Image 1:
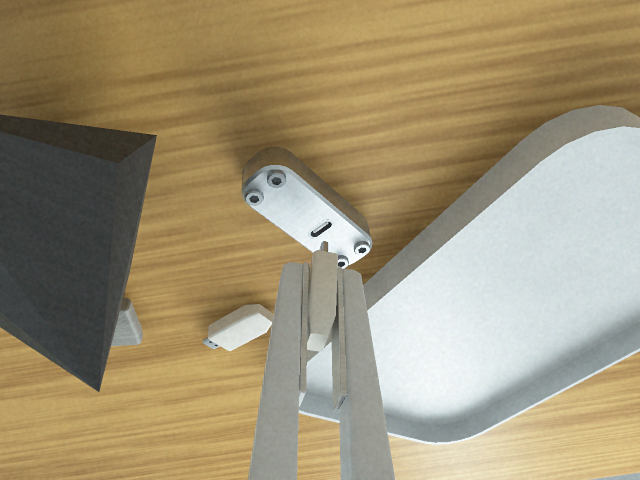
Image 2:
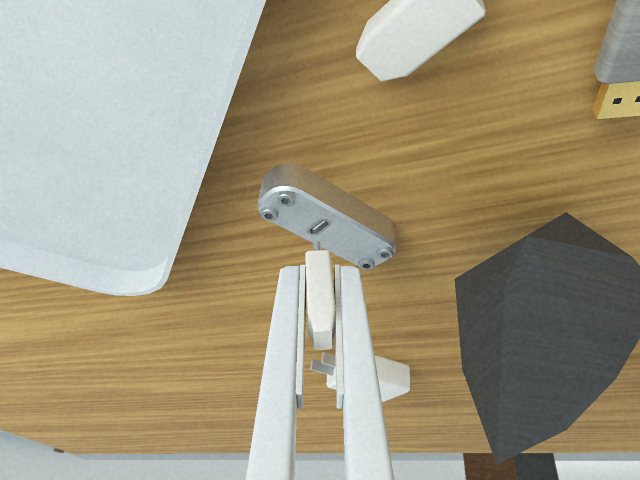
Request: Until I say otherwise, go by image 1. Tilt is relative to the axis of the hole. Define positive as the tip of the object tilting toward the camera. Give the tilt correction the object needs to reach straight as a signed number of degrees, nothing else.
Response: -4.5

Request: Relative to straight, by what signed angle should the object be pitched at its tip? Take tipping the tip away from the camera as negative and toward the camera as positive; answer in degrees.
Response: -4.5°

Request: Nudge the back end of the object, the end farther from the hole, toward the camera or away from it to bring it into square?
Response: Toward the camera

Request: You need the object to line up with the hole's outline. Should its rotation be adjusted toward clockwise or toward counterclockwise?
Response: It should be adjusted toward clockwise.

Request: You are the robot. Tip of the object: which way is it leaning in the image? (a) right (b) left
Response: a

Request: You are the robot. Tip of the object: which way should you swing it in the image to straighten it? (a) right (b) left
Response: b
